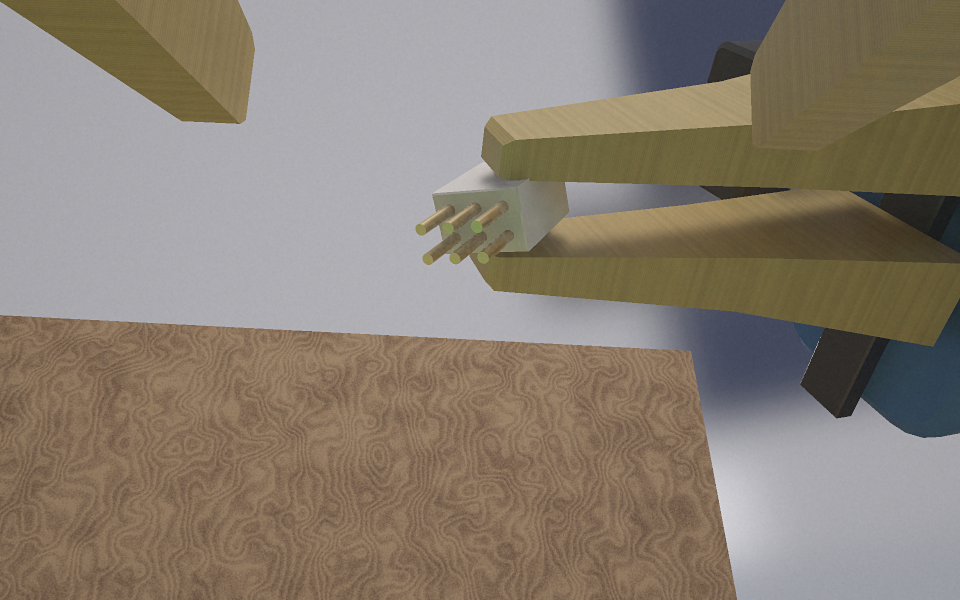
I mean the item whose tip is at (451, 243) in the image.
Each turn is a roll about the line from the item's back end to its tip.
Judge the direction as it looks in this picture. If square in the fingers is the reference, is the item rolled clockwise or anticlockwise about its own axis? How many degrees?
anticlockwise, 20 degrees
